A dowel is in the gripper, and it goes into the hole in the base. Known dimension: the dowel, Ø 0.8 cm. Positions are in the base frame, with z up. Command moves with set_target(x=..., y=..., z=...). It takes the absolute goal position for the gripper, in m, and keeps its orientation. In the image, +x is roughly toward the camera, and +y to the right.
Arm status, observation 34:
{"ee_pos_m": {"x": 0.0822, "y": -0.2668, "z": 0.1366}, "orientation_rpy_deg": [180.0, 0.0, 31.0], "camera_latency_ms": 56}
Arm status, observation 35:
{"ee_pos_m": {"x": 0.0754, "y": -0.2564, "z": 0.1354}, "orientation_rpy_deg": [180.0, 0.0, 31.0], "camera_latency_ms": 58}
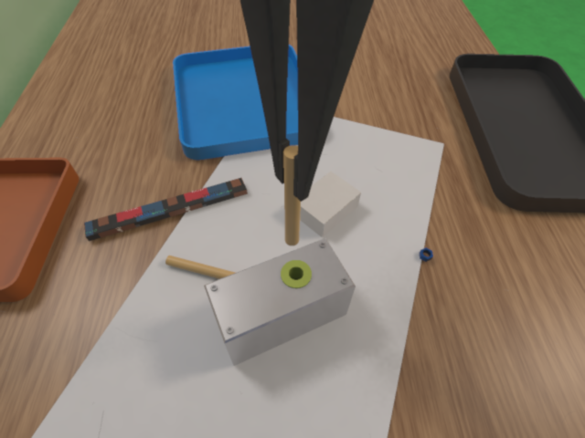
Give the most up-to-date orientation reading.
[180.0, 0.0, 31.0]
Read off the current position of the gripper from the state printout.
{"x": 0.0754, "y": -0.2564, "z": 0.1354}
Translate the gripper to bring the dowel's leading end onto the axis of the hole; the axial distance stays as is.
set_target(x=0.0748, y=-0.2532, z=0.1354)
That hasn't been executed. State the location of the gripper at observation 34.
{"x": 0.0822, "y": -0.2668, "z": 0.1366}
